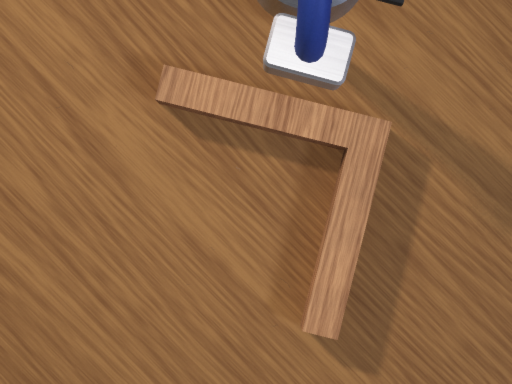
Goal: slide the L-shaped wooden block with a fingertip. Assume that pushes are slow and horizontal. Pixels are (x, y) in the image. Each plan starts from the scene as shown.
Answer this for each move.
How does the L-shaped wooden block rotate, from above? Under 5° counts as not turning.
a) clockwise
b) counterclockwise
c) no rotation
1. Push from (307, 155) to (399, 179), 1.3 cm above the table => a
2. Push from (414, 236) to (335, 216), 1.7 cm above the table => a
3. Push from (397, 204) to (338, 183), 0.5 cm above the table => c
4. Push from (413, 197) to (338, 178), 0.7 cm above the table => c
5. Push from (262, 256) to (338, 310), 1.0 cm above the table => b
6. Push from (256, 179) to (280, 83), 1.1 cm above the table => a
